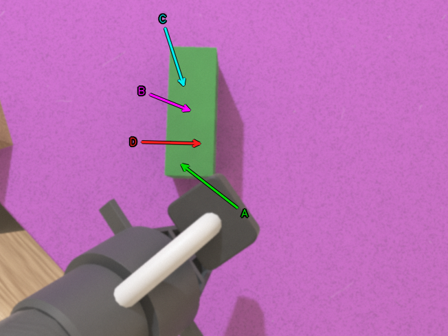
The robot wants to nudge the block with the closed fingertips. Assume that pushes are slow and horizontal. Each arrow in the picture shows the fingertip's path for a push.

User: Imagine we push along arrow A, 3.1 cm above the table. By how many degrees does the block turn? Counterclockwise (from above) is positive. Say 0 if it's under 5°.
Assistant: -16
